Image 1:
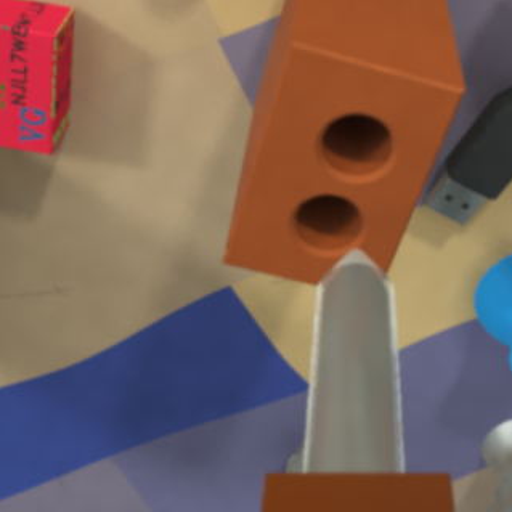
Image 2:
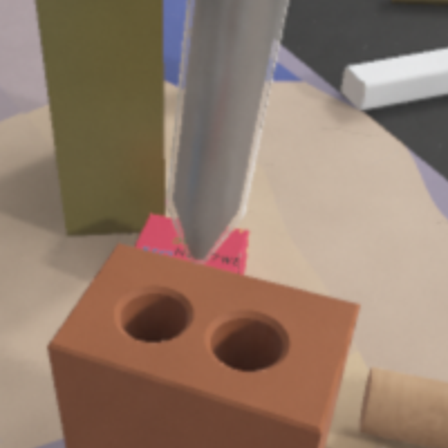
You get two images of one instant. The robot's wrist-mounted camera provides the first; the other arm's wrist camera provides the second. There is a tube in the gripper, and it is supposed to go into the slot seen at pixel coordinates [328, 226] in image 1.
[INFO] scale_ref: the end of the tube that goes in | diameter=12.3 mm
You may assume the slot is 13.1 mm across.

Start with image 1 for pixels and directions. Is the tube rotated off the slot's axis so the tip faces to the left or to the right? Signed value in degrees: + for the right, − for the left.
0
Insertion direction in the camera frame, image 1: [0.00, -0.51, 0.86]
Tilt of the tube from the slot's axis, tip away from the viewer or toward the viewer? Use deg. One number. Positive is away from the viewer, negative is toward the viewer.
5
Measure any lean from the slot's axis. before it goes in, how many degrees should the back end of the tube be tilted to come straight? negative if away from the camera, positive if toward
-5°
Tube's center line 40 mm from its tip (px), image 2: (233, 22)
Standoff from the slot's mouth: 19.1 mm
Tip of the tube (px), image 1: (356, 256)
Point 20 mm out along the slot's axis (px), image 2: (151, 231)
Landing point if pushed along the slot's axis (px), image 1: (356, 191)
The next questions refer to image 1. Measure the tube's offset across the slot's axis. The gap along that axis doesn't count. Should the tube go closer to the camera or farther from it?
Farther
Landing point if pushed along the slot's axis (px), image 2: (195, 336)
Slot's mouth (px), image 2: (153, 313)
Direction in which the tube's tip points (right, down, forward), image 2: [-0.03, 0.72, 0.69]
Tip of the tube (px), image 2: (197, 258)
